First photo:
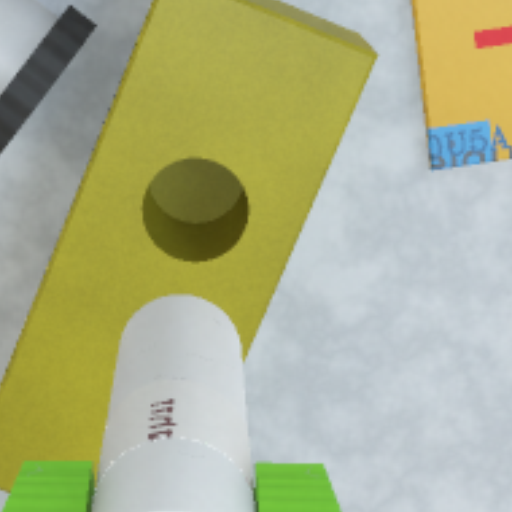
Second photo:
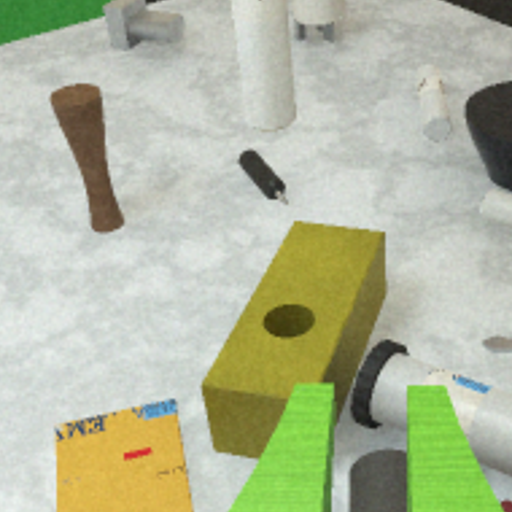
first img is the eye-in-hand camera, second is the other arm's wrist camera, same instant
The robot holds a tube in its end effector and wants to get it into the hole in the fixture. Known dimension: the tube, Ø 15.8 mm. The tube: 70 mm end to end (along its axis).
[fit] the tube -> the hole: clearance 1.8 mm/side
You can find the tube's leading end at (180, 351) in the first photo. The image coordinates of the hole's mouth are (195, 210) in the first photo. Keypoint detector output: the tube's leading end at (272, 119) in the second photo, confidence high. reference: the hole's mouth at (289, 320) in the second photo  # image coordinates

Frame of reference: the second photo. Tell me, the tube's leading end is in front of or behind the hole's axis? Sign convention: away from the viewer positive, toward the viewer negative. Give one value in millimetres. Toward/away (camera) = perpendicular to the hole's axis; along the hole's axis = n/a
0.2
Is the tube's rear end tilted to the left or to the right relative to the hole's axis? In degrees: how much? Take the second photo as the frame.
0.1° left
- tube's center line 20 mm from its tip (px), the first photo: (178, 402)
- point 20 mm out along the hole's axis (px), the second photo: (284, 278)
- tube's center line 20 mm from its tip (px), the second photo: (265, 60)
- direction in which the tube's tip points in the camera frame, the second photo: [0.03, 0.79, 0.61]
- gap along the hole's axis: 82.7 mm
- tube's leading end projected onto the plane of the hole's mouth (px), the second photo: (293, 319)
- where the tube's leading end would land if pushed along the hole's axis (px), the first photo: (186, 211)
